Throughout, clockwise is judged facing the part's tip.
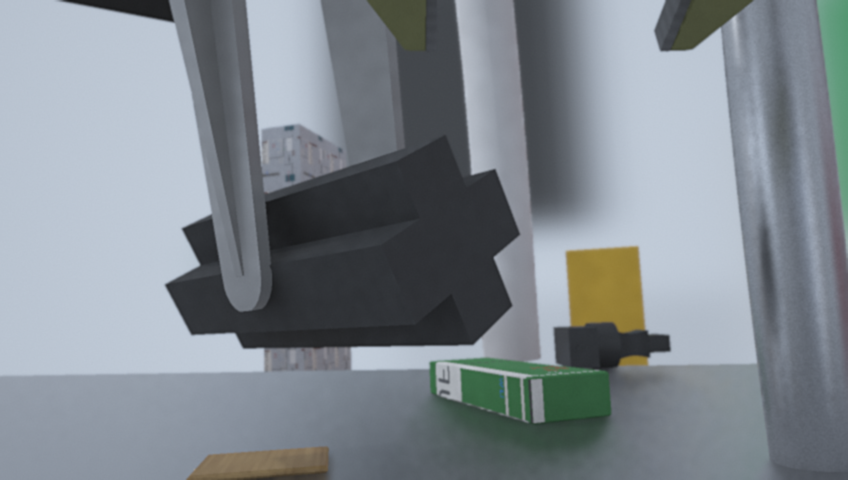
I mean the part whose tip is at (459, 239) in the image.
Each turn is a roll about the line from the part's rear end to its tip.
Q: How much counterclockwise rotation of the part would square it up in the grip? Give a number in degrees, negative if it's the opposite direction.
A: -21
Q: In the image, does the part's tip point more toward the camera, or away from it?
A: Toward
